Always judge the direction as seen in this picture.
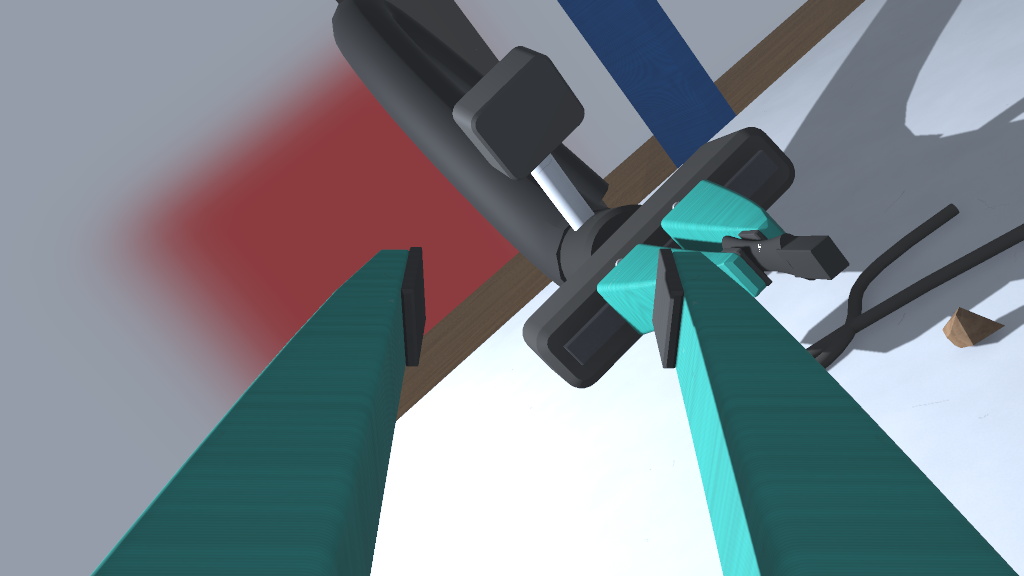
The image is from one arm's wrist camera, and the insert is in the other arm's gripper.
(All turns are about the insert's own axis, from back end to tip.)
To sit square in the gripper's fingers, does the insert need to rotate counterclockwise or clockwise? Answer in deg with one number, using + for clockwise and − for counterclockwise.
-6.0
